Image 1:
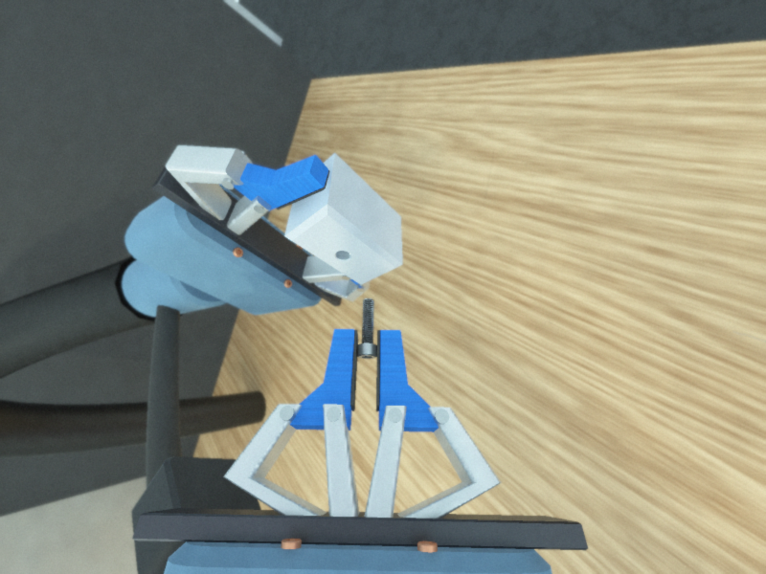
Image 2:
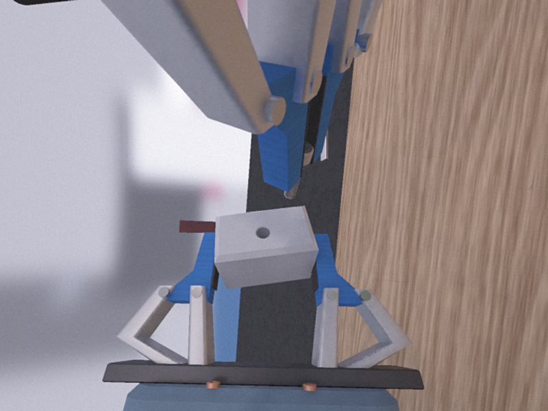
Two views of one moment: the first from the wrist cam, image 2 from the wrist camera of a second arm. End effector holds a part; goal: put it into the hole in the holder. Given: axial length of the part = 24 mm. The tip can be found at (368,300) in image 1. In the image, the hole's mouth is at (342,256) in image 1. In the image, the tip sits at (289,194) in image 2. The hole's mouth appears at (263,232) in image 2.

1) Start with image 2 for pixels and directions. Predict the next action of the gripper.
Tilt the part's tail end 7° left and 4° farther from the camera, pivoting on its tip. Shift the part 12 mm left and 6 mm closer to the camera. Then guide it straight in.
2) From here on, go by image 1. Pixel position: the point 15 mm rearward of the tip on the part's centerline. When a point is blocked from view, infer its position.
(367,334)
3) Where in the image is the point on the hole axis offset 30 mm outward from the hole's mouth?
(337,317)
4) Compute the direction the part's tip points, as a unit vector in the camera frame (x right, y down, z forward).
[0.02, -0.92, 0.40]
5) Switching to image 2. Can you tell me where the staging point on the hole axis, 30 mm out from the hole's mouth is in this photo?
(259,184)
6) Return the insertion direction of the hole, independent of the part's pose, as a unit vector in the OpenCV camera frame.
[0.03, 0.64, 0.77]
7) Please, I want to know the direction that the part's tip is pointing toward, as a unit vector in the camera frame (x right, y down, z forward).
[-0.09, 0.58, 0.81]
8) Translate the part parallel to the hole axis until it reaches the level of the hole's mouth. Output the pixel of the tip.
(287,221)
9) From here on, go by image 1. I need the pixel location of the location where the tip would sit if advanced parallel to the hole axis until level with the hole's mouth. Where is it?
(369,265)
